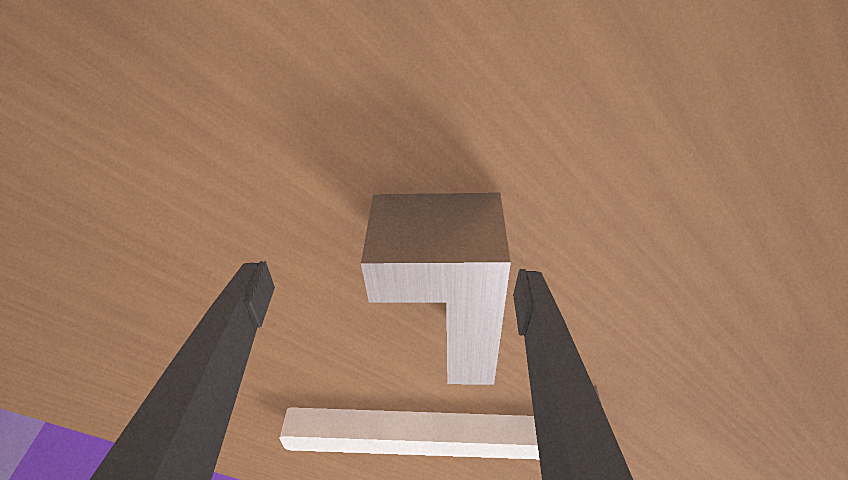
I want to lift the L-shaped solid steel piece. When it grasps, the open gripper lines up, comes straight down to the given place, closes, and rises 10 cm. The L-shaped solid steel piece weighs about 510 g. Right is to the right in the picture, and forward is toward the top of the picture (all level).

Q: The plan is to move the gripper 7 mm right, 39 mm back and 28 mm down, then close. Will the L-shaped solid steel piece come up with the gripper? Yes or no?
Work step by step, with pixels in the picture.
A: Open fingertips: (334, 287) and (511, 292)
Their height above the table: 18 mm
Way in: clear.
The fingers overlap it by 16 mm from their tips.
Width at the pads: 19 mm
Once gripped, the pads press on it head-on.
Weight: about 510 g
Center of mass: (456, 284), 6 mm horizontally from the middle of where it's gripped
The pads can hold that.
Answer: Yes

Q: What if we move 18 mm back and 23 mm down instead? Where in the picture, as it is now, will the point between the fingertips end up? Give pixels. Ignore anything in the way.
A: (400, 262)
